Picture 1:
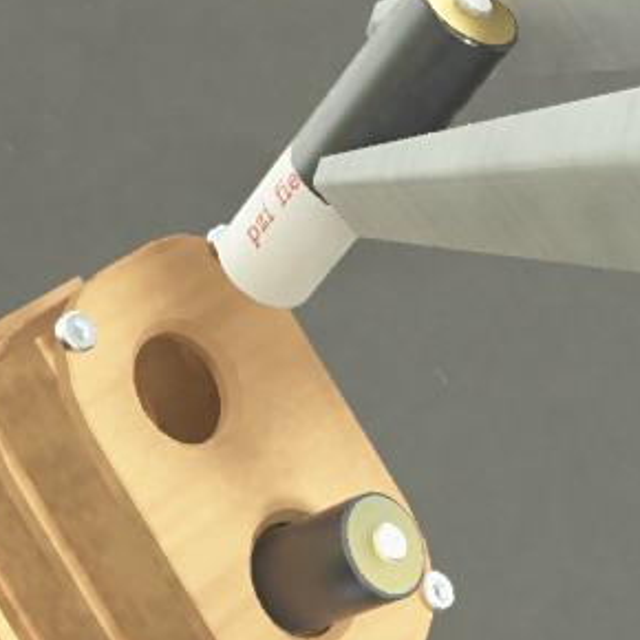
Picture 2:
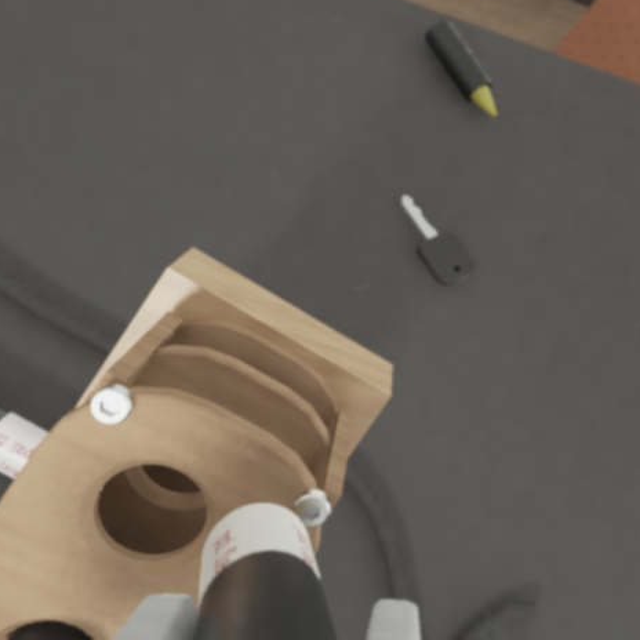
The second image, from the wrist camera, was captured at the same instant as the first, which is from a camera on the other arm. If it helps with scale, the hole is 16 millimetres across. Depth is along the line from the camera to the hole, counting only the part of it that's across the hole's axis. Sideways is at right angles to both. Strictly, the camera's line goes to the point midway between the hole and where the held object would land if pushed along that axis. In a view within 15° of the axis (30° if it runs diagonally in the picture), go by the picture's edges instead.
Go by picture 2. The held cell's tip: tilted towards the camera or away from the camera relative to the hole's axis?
Away
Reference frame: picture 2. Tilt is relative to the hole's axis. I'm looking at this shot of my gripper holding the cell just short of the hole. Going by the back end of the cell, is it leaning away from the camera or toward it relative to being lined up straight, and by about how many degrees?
Toward the camera, 16.3°
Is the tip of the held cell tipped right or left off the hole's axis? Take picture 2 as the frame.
Left
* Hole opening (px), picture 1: (188, 384)
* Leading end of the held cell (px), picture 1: (263, 268)
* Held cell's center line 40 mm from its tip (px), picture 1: (423, 63)
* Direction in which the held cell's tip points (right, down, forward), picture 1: [-0.42, 0.62, 0.66]
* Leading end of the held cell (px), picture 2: (256, 553)
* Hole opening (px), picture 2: (147, 518)
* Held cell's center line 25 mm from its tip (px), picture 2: (264, 629)
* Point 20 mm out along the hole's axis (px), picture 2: (97, 604)
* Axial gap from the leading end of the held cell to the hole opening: 9 mm
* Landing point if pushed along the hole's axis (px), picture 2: (267, 520)
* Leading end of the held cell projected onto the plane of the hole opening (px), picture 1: (223, 291)
